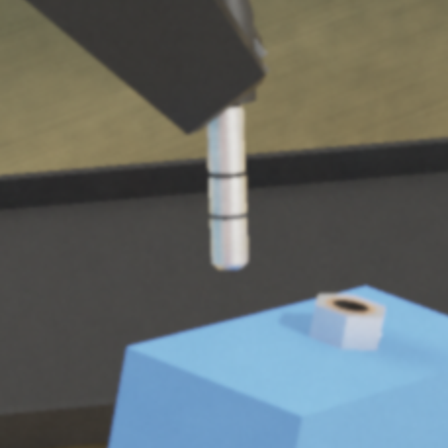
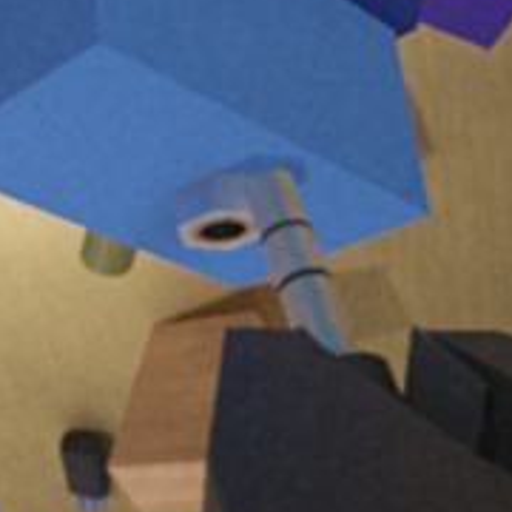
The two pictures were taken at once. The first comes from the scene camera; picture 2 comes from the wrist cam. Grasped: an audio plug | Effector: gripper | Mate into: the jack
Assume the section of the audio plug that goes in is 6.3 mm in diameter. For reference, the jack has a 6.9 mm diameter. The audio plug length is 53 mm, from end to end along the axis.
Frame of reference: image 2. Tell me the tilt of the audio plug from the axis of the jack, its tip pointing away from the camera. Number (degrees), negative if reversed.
9.3
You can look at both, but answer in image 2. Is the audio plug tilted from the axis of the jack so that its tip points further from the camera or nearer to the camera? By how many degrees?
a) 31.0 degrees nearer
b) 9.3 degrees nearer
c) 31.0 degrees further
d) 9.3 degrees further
d
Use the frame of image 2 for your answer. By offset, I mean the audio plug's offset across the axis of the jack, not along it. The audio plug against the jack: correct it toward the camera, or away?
away
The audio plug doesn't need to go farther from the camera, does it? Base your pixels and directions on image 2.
Yes, it does.
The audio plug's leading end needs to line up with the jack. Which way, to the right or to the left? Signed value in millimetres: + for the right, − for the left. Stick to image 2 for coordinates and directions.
-6.4
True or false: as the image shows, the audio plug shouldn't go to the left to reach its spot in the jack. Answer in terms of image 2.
False
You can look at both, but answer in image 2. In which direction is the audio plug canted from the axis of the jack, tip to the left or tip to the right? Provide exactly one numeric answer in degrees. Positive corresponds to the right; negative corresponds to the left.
-9.9
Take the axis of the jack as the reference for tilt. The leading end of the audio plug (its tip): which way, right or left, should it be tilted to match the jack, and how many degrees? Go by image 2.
Right, 9.9°
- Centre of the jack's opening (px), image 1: [350, 305]
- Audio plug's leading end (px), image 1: [230, 267]
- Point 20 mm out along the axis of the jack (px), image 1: [371, 201]
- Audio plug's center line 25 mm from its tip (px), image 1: [225, 129]
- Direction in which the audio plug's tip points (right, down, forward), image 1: [0.01, 0.99, 0.13]
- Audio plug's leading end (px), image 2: [265, 180]
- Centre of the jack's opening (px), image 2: [223, 230]
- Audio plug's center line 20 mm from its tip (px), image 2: [312, 306]
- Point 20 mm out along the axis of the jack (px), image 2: [237, 357]
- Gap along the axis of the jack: 3.8 mm
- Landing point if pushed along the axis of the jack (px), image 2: [261, 154]
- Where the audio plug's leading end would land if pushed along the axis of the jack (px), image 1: [226, 287]
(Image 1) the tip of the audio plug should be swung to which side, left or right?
left
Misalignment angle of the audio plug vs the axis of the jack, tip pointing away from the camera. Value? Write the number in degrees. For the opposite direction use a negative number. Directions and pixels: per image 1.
-5.8
